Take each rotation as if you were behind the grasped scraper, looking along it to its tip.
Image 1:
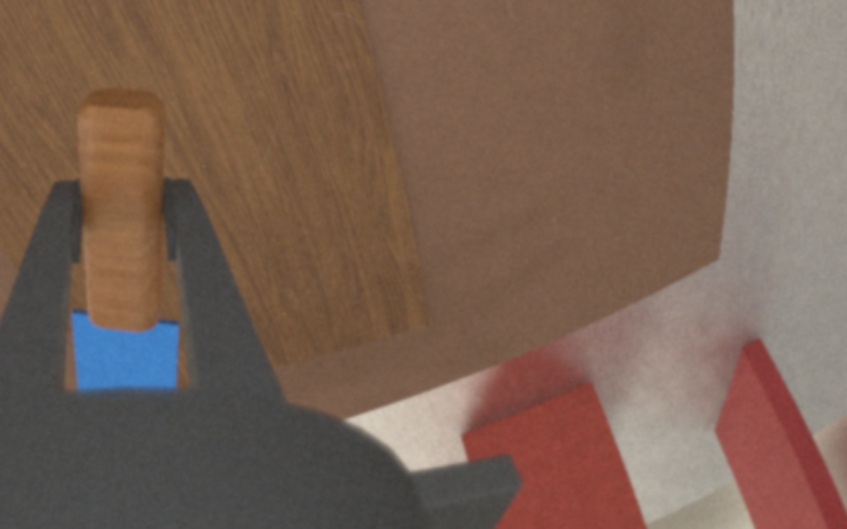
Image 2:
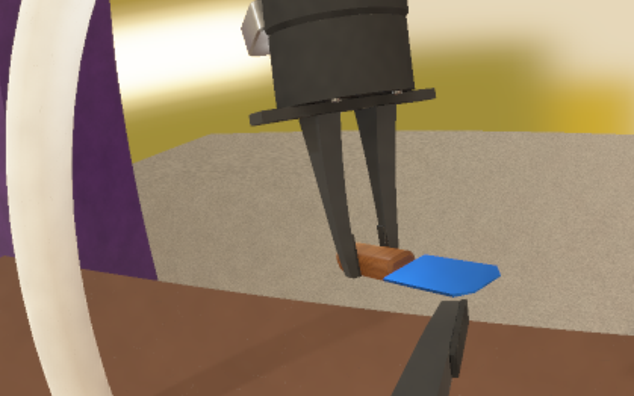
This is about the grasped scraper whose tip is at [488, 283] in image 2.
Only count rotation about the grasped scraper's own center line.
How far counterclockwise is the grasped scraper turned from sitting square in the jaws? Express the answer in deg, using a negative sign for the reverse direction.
-11.5

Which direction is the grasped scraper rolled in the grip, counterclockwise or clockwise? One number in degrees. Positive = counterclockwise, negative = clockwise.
-11.5

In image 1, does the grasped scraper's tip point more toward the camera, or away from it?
away
